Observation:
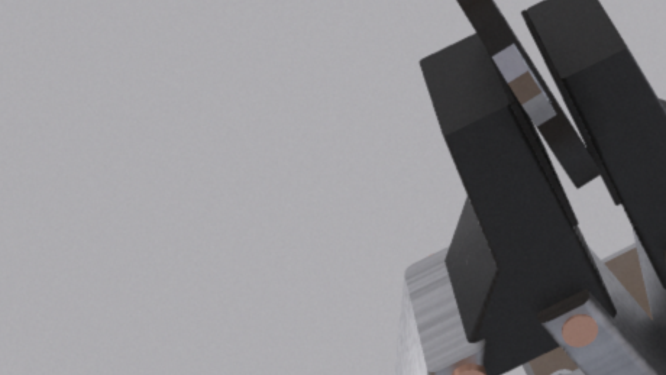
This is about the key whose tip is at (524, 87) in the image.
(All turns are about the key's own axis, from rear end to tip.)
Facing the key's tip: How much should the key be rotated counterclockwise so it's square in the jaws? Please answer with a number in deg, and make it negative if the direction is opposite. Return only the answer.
-6

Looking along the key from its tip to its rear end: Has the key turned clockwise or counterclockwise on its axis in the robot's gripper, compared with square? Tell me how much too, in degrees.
6° counterclockwise

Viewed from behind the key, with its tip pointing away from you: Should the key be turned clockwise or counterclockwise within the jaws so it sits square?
Counterclockwise
